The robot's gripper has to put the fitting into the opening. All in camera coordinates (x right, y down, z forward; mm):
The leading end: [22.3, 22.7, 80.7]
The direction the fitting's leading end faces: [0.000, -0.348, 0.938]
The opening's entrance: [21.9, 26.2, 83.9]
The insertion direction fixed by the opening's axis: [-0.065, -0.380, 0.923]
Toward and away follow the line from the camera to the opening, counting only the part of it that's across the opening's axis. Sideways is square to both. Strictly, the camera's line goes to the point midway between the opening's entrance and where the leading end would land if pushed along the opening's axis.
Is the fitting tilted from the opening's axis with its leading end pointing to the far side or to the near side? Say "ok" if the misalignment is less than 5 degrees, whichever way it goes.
ok

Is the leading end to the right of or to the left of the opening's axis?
right

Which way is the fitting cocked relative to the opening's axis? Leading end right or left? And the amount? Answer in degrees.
right, 2 degrees

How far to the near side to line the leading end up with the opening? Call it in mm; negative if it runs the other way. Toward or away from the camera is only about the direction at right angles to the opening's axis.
-3.9
